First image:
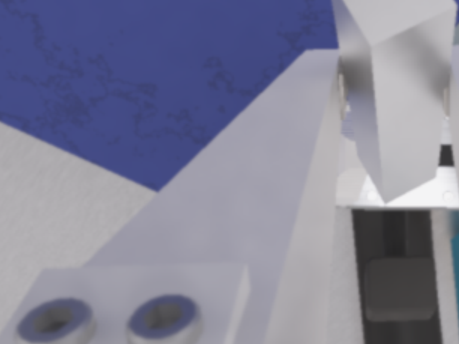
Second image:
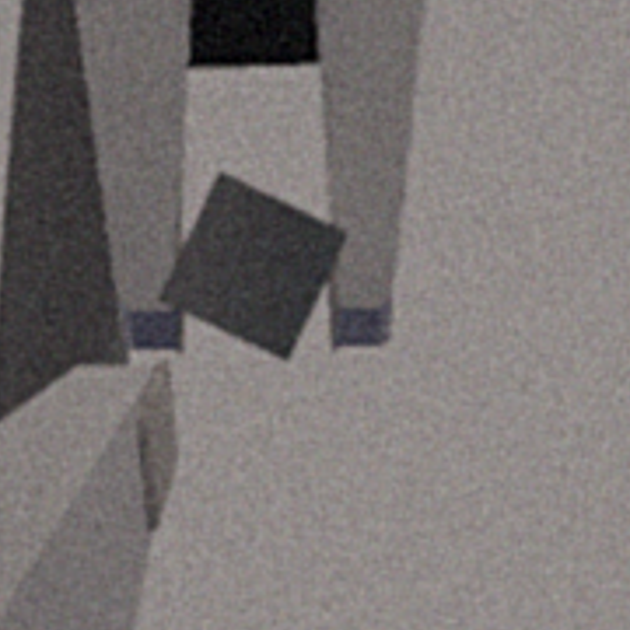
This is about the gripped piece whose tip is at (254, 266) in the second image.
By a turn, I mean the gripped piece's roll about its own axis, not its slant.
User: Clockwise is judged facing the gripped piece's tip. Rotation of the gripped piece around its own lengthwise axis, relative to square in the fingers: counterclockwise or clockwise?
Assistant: Clockwise
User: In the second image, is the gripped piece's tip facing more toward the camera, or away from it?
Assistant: Toward
